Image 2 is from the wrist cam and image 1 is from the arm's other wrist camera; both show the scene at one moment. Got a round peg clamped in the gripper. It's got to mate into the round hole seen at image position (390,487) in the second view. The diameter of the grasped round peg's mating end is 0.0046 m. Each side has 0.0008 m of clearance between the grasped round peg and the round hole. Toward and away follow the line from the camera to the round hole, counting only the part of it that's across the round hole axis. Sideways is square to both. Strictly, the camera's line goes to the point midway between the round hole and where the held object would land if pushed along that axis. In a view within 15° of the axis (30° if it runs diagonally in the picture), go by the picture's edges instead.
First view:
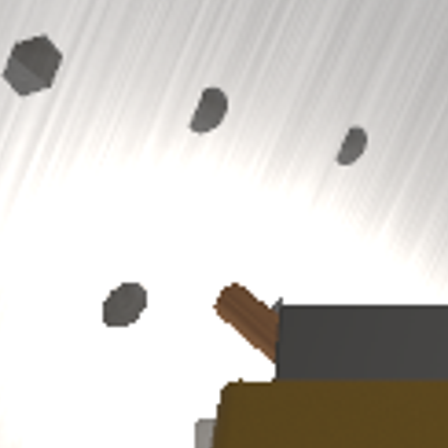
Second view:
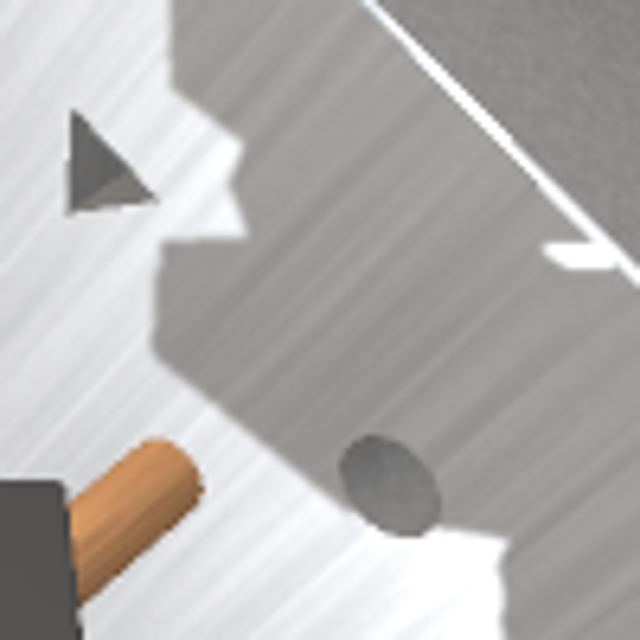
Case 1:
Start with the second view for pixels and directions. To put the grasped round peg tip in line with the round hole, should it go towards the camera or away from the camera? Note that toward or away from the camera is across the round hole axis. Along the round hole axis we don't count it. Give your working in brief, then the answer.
The second view: tip at x=167, y=475, round hole at x=390, y=487
The first view: tip at x=230, y=300, round hole at x=124, y=305
Let g be the gap along the axis, d the offset away from the second view's camera, and s the offset downward in the second view
s ≈ -8.4 mm
In the second view it looks 8.3 mm out along the axis: 0.7 g + 0.71 d + 0.03 s = 8.3
In the first view it looks 8.2 mm out along the axis: 0.7 g - 0.32 d - 0.63 s = 8.2
Solving: g = 6.7 mm, d = 5.5 mm
So: Towards

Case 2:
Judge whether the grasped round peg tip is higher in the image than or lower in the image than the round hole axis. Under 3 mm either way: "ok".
Higher
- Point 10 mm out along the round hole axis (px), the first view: x=172, y=350
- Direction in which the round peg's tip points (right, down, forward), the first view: [-0.63, -0.37, 0.68]
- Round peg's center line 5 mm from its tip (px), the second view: x=115, y=520
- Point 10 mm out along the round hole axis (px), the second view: x=291, y=580
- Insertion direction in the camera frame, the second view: [0.63, -0.36, 0.68]
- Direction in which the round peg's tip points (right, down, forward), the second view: [0.63, -0.36, 0.68]
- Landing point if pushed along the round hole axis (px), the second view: x=234, y=418
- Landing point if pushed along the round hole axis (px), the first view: x=198, y=273

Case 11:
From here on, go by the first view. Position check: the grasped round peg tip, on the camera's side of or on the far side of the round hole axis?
Far side

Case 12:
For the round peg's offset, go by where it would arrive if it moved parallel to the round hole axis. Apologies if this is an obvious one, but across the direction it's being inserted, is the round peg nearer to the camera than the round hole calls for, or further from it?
further
